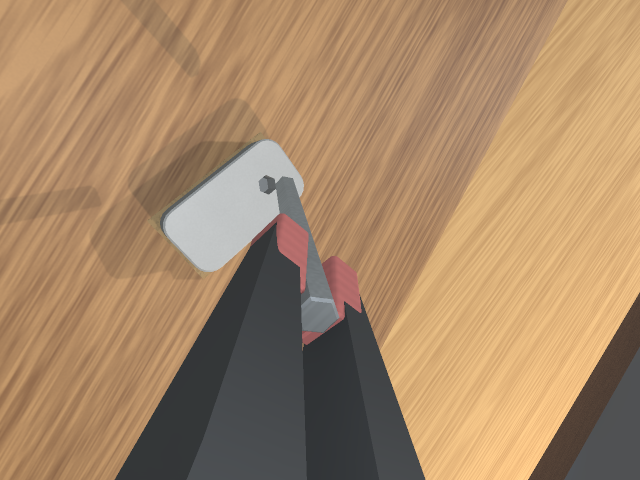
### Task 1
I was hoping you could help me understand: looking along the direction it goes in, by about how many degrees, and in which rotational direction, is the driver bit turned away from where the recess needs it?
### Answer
13° counterclockwise

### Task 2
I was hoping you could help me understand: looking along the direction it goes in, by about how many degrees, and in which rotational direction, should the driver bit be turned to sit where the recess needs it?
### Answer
13° clockwise

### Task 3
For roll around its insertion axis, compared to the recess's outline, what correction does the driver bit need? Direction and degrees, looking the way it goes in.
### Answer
Clockwise 13°

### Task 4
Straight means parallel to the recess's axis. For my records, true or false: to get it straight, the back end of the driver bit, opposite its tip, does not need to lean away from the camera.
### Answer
False

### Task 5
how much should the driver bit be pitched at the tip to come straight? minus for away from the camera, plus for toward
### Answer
+20°

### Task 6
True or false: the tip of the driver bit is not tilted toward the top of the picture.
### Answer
False

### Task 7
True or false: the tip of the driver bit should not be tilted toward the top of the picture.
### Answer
True

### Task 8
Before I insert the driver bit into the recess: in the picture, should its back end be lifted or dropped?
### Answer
Lifted
